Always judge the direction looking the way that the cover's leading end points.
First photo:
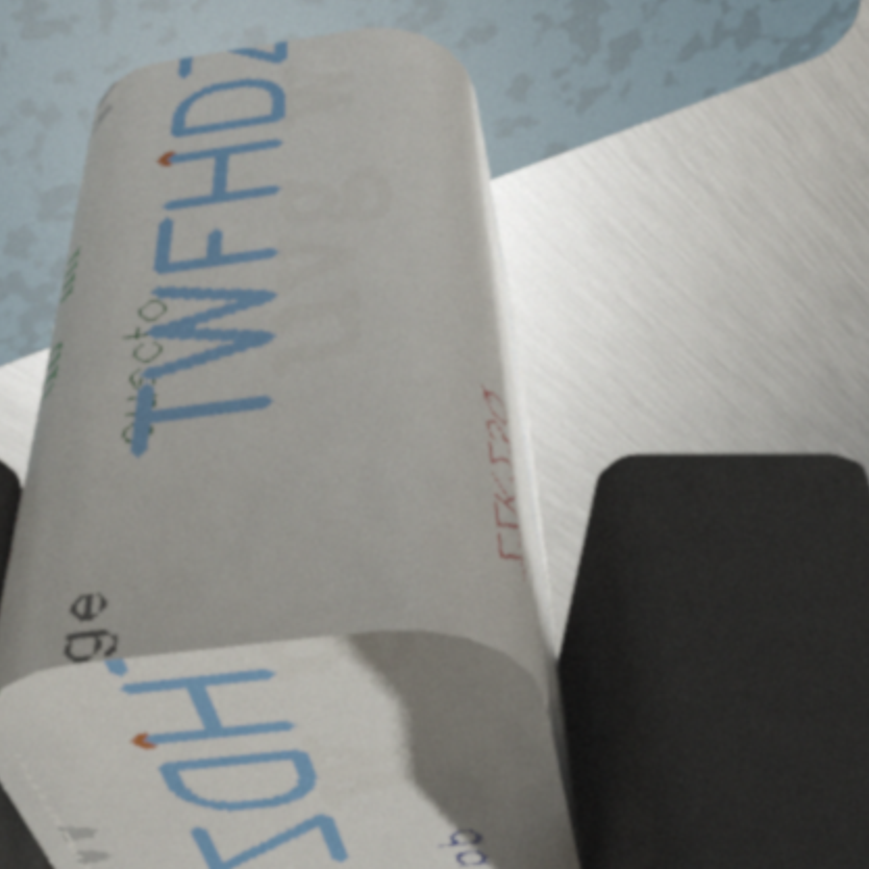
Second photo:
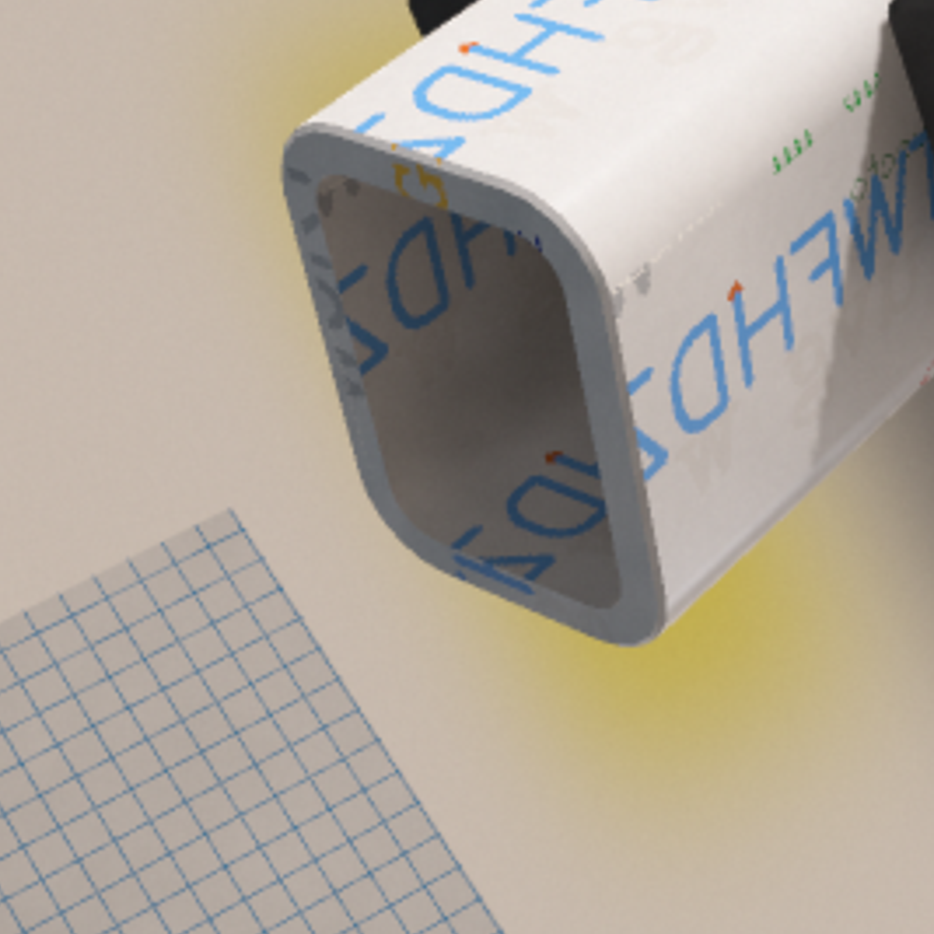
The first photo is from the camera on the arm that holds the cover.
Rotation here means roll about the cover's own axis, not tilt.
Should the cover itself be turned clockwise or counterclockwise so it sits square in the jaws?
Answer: clockwise
